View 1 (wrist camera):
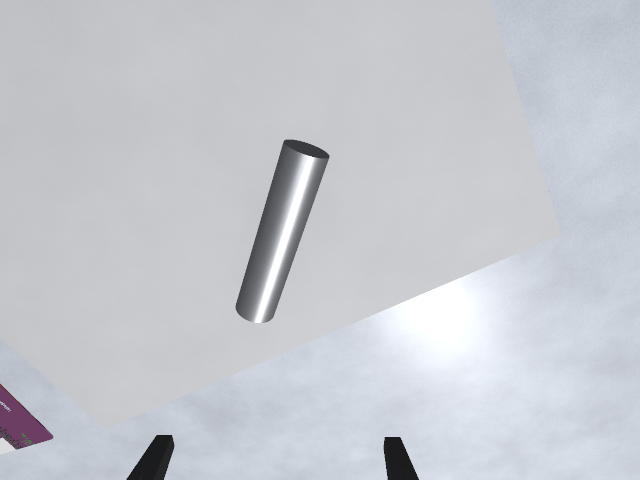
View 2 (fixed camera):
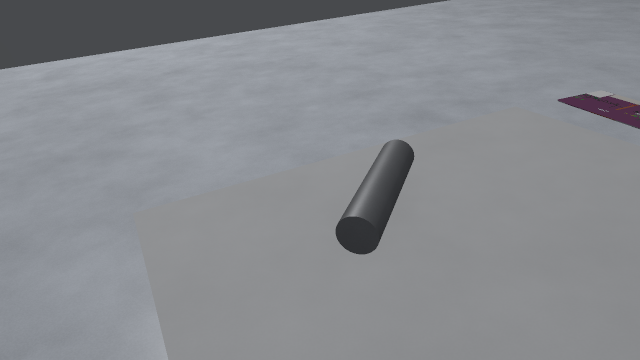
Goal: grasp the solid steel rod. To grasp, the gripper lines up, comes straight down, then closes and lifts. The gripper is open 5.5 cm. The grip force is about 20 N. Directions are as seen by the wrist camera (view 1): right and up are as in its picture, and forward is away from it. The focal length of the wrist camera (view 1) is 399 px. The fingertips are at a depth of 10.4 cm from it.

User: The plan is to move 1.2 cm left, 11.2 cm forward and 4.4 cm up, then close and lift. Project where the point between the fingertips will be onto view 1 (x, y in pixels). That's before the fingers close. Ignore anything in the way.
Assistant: (278, 256)

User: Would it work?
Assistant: Yes.

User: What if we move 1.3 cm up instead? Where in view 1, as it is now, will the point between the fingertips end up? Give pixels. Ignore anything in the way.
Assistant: (278, 393)

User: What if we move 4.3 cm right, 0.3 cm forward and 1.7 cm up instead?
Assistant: (439, 373)

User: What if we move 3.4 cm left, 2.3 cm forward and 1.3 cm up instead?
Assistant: (179, 364)
